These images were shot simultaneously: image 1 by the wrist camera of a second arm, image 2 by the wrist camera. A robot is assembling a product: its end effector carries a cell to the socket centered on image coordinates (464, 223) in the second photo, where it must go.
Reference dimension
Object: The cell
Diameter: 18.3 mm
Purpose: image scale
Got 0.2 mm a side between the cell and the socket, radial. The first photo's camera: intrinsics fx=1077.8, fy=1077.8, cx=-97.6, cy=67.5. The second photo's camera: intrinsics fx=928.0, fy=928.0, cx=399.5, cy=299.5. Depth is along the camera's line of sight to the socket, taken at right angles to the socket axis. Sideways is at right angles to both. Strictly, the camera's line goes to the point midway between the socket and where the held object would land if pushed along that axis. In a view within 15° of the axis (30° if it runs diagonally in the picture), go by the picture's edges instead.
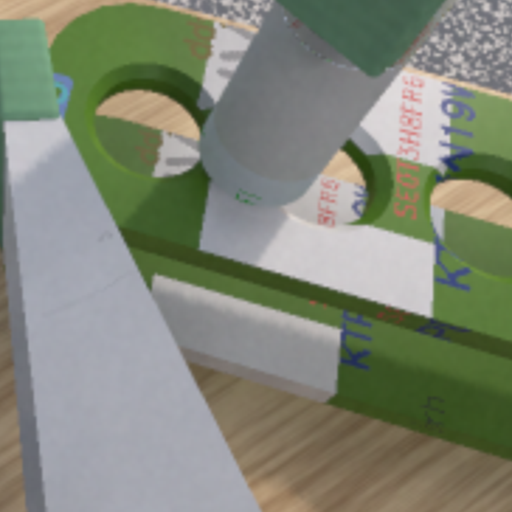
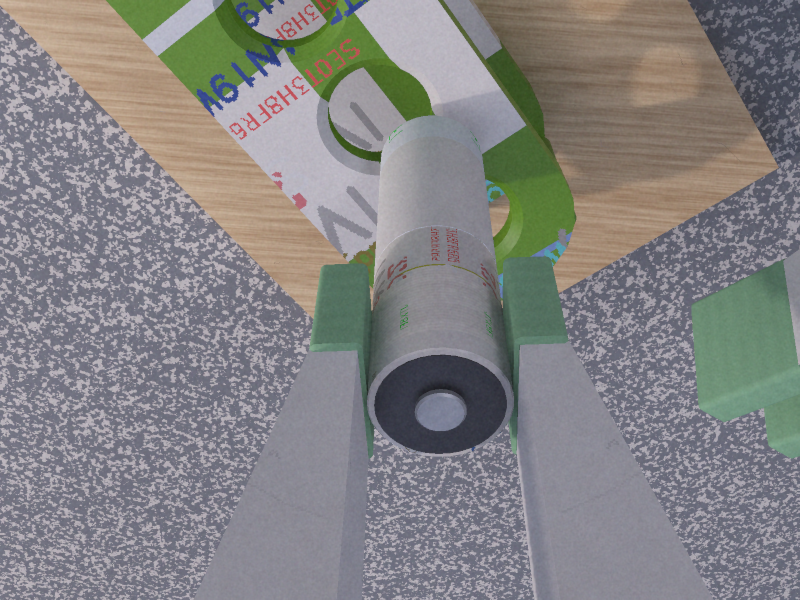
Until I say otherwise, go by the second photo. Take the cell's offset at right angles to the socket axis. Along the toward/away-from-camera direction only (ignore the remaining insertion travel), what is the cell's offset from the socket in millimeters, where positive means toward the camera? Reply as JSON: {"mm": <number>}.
{"mm": 16}
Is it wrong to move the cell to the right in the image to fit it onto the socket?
No
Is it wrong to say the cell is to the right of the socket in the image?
Yes
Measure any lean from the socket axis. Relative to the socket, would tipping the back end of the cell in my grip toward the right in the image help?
Yes
